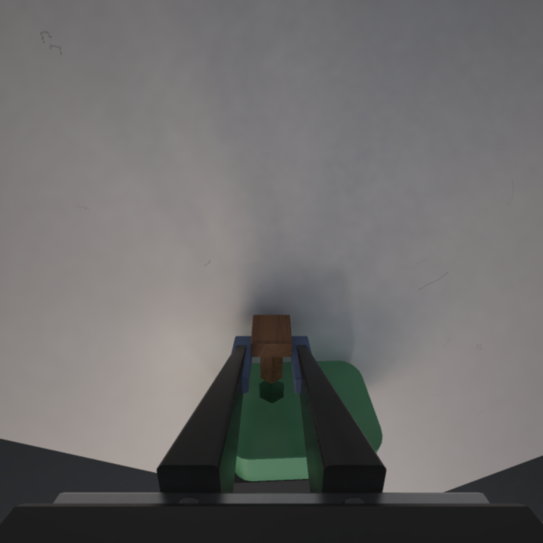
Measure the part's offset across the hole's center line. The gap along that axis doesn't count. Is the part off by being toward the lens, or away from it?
Away from the lens, 5.8 mm.

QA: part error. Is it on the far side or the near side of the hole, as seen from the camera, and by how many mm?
Far side, 5.8 mm
